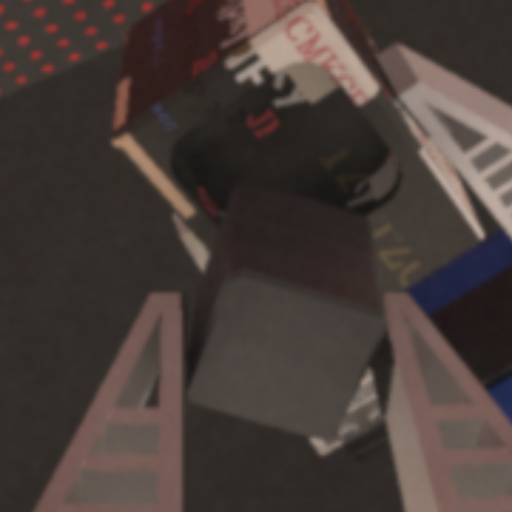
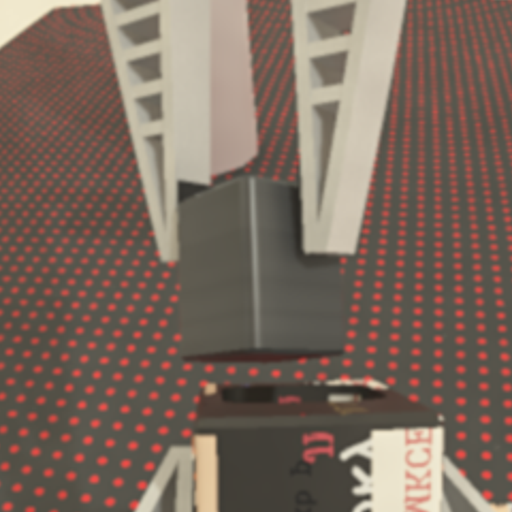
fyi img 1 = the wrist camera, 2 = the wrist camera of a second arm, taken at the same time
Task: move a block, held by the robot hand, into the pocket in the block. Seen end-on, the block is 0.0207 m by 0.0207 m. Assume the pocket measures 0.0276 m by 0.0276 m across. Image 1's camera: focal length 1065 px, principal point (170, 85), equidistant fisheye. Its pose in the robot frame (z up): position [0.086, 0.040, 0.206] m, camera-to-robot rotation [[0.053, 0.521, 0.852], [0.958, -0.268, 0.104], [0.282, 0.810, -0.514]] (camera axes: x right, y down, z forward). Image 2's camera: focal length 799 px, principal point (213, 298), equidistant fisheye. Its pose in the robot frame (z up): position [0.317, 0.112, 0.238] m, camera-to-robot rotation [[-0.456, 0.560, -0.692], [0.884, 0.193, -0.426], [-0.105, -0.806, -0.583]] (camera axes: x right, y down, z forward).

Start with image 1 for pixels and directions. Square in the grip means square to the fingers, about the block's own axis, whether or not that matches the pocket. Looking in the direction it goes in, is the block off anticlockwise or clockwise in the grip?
clockwise

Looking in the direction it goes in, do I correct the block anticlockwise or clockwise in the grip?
anticlockwise

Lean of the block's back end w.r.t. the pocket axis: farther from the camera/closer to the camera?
Closer

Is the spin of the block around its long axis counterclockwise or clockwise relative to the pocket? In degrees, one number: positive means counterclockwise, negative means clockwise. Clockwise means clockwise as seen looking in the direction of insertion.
36

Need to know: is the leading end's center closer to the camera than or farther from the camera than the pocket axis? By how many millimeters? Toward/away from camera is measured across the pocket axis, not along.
Farther, 10.5 mm

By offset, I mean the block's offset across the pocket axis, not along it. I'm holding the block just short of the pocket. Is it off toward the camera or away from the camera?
It's off away from the camera.

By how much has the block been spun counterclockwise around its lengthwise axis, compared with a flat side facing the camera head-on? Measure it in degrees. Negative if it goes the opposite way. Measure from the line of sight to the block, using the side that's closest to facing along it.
-20

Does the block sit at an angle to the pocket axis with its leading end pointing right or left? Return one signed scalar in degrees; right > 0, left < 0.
4

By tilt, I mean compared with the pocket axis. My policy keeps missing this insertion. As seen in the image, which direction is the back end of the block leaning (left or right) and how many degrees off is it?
Left, 4 degrees
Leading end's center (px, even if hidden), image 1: (283, 257)
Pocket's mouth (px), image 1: (287, 169)
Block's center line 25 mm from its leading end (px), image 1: (283, 351)
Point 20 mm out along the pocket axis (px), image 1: (301, 245)
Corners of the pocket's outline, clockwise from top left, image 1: (153, 153), (313, 46), (416, 184), (263, 279)
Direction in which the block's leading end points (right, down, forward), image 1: [0.09, -0.32, 0.94]
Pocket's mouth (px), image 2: (300, 392)
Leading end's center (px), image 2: (262, 358)
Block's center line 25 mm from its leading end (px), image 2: (257, 210)
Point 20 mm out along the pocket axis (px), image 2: (298, 278)
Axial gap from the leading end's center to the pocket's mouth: 6.7 mm
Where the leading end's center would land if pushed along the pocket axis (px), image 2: (262, 399)
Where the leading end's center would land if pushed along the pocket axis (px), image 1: (279, 232)

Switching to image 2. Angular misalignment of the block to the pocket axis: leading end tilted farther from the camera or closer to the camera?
Closer

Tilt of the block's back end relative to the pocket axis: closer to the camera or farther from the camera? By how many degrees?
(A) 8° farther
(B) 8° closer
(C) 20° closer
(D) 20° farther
A
